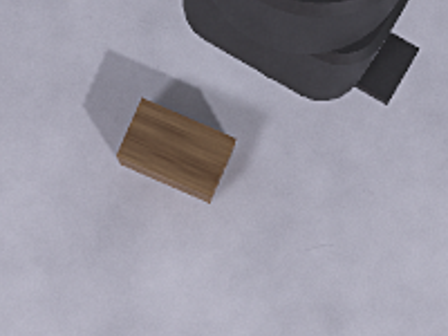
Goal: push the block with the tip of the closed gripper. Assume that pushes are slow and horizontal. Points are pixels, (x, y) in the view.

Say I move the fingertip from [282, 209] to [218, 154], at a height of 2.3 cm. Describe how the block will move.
It slides, and turns counterclockwise by about 5° (seen from above).
